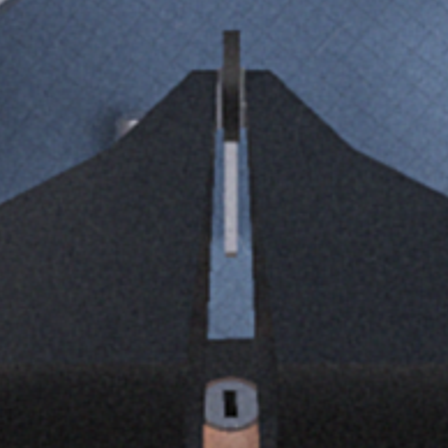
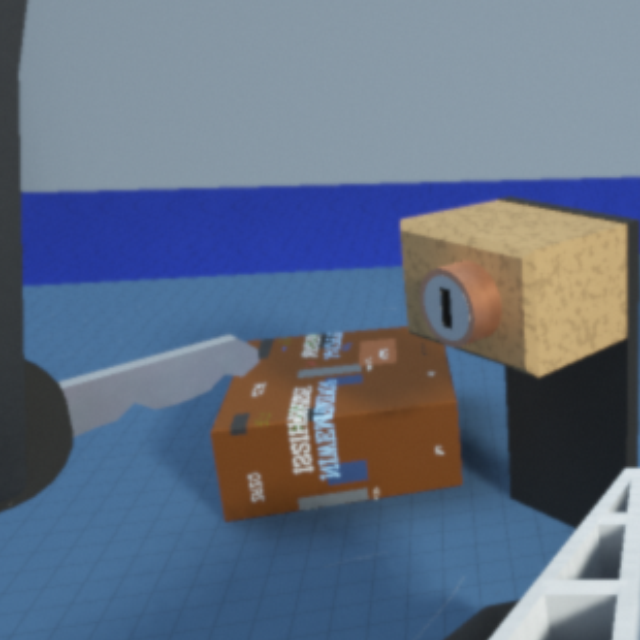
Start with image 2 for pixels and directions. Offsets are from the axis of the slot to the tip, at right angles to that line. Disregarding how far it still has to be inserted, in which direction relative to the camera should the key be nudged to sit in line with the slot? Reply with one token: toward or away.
away
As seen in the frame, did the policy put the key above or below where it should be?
Above
